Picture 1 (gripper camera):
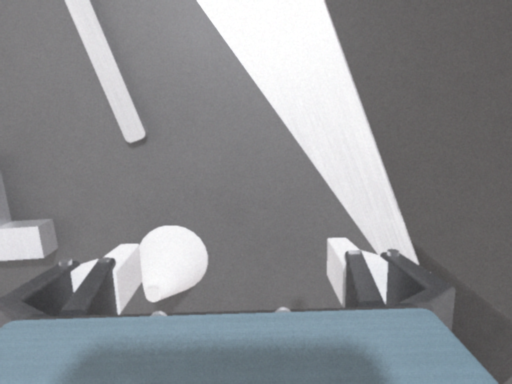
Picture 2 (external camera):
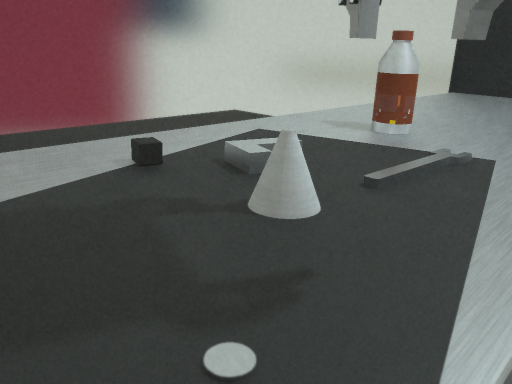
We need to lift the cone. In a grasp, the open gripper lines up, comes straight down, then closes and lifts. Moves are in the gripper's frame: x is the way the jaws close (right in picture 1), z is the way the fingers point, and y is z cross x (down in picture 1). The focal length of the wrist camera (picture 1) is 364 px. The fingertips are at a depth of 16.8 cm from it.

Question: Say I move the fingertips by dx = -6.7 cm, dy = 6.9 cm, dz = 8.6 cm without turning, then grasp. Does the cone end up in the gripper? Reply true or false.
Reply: false

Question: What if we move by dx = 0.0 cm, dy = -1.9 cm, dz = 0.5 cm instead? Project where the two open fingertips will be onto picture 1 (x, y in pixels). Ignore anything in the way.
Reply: (140, 219) and (325, 214)

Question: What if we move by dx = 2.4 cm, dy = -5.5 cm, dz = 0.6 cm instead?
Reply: (188, 139) and (380, 134)

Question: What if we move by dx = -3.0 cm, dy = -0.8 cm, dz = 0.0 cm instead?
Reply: (73, 247) and (262, 242)

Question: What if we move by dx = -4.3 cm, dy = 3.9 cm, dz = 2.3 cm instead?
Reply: (80, 314) and (238, 310)

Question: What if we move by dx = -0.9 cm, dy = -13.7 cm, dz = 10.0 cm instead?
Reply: (152, 4) and (284, 0)

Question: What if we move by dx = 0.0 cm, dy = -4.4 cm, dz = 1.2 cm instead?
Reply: (140, 164) and (323, 159)

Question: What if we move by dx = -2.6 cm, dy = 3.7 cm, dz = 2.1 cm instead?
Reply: (110, 312) and (269, 307)

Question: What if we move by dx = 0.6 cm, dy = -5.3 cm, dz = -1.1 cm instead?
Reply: (134, 148) and (348, 143)
